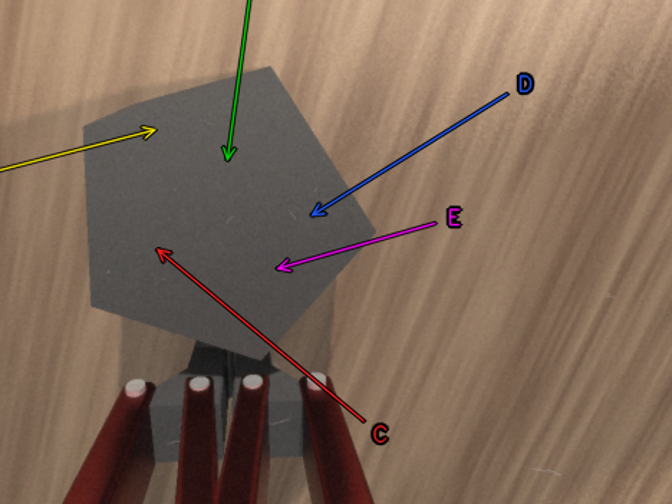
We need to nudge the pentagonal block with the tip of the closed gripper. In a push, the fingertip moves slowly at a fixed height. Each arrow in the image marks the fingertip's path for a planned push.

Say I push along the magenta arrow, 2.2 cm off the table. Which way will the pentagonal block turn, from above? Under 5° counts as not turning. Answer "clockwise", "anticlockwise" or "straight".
clockwise
